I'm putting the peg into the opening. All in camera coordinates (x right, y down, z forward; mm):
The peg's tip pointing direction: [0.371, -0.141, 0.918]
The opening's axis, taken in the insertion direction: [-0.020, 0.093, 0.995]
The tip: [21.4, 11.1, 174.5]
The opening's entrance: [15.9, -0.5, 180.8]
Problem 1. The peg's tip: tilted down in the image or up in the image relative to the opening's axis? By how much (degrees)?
Up, 13 deg
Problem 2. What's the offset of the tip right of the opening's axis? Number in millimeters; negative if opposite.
+5.3
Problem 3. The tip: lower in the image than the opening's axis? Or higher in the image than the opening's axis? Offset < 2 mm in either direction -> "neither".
Lower
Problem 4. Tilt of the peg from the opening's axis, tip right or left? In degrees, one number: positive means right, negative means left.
+23
